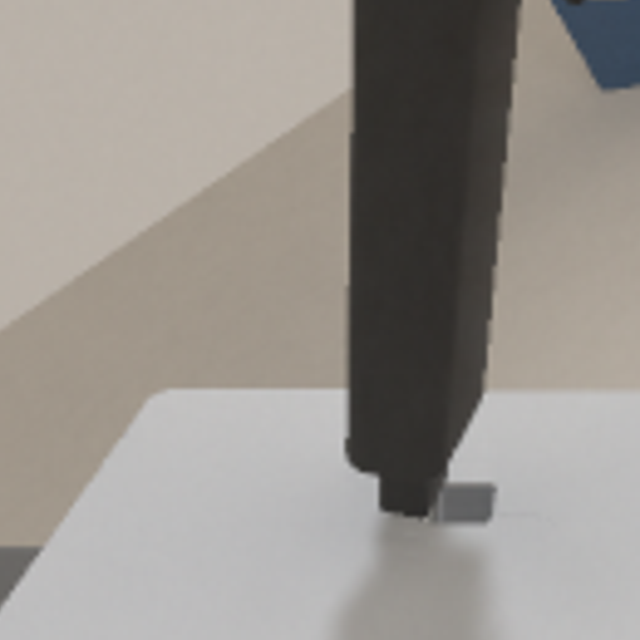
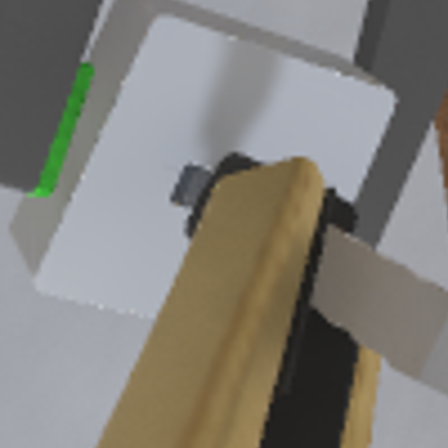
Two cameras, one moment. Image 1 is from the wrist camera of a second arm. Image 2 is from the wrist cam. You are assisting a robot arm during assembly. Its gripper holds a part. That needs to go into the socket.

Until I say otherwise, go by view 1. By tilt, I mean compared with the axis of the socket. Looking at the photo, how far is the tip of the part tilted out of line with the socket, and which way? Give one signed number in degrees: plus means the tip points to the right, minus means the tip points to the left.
-4°

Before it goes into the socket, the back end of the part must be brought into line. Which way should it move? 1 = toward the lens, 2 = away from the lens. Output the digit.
2

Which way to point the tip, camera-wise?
Toward the camera.

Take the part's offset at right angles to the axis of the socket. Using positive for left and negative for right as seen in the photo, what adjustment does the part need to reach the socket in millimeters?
-3 mm

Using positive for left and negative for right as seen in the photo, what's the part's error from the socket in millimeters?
+3 mm

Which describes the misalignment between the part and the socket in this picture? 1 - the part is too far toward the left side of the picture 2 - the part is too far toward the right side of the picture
1

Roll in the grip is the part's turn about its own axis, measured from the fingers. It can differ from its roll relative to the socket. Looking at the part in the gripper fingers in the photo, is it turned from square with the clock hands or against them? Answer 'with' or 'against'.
against

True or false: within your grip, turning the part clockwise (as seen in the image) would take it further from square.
False

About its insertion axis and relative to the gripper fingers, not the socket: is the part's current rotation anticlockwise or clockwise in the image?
anticlockwise
